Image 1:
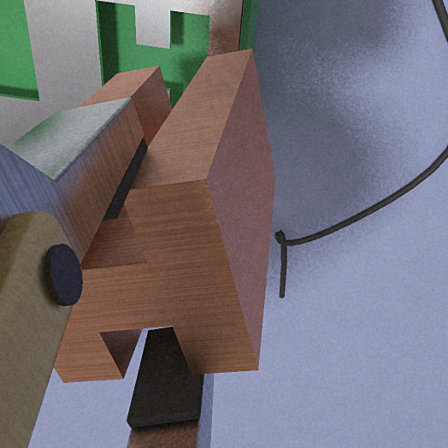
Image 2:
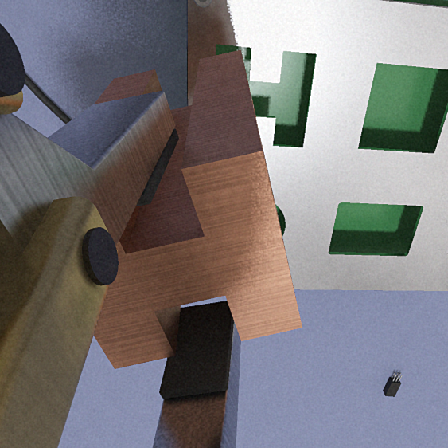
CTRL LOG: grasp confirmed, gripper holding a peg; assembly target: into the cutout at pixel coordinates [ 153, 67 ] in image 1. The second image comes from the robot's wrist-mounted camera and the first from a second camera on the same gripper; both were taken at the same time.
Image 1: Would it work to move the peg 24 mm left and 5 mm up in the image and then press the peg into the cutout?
Not yet. Turn the peg 17° clockwise, as seen from its rear end. Then make that move, and slide it straight in.
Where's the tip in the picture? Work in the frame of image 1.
(200, 128)
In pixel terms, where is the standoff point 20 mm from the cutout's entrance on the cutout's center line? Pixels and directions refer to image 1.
(137, 84)
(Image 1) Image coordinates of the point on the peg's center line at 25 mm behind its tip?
(182, 167)
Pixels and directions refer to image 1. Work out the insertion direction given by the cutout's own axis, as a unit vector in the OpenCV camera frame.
[0.08, -0.58, 0.81]
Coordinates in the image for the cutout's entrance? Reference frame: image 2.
(262, 99)
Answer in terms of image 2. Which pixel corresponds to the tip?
(196, 126)
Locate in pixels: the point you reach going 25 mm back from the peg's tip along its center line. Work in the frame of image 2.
(192, 159)
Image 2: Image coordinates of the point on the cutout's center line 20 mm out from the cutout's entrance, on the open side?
(267, 116)
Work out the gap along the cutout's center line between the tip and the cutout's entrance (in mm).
42
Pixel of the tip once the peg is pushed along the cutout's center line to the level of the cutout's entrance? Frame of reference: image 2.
(201, 88)
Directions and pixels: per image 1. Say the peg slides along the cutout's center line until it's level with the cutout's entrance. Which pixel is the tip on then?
(221, 84)
